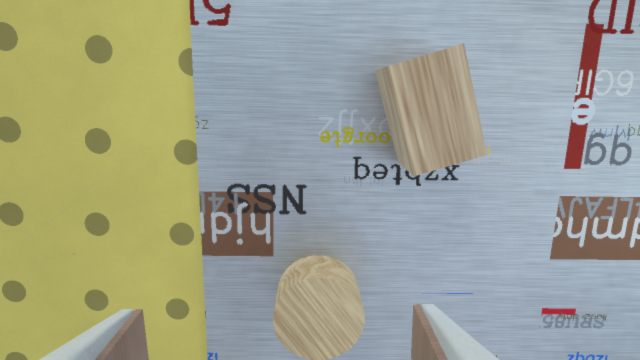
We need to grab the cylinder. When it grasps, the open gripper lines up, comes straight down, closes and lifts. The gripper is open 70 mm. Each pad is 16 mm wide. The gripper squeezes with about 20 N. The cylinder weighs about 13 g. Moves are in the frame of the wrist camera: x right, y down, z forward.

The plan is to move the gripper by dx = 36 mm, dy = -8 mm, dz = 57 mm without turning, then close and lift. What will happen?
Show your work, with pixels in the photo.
Open fingertips: [294, 262] and [466, 259]
Their height above the table: 10 mm
Way in: a finger hits the cylinder at [291, 285].
Answer: A finger hits the cylinder on the way in.
